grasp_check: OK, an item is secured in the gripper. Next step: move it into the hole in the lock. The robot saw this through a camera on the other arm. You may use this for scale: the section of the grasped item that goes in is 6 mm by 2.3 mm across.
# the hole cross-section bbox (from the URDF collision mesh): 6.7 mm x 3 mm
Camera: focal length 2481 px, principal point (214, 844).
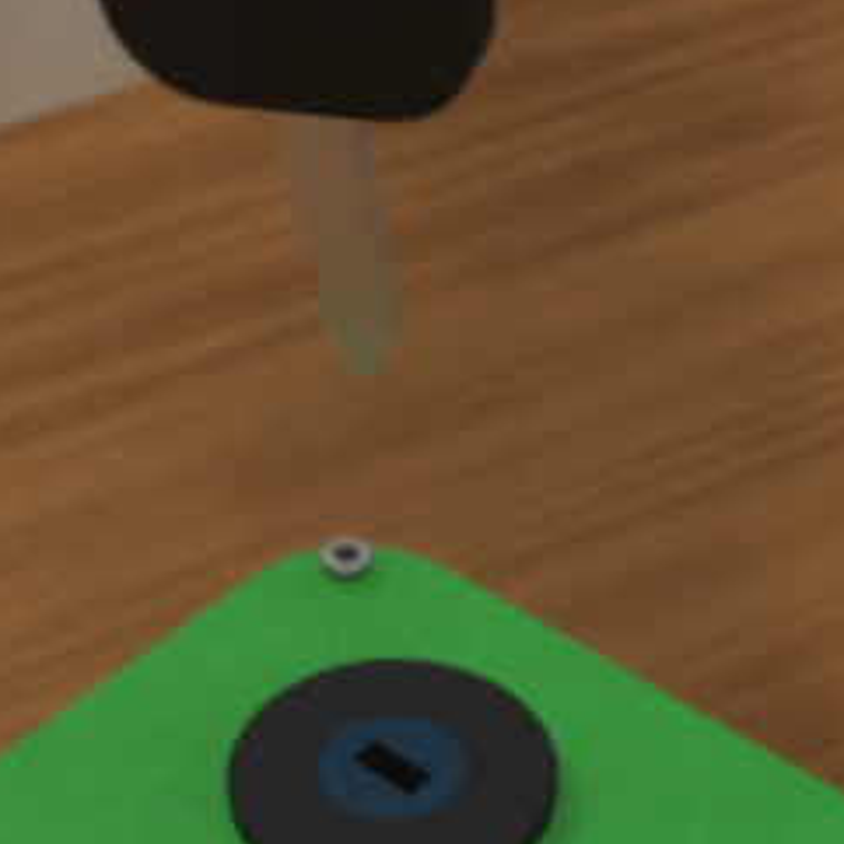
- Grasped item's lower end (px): (368, 364)
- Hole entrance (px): (391, 767)
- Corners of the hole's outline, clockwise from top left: (349, 757), (374, 739), (434, 776), (409, 796)
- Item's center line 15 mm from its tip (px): (330, 186)
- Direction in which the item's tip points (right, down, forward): [0.21, 0.65, 0.73]
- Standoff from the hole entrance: 40.0 mm
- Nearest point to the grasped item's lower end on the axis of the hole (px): (381, 365)
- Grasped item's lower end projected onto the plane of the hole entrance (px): (380, 766)
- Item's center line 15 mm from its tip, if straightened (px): (362, 177)
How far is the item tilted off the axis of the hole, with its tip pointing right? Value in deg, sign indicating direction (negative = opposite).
8
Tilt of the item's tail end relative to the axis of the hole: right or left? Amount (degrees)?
8° left
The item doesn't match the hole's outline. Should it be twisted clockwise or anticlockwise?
clockwise
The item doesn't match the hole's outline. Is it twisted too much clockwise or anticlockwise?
anticlockwise
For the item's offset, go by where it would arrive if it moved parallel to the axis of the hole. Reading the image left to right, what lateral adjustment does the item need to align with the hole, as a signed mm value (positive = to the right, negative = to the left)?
+0.9 mm
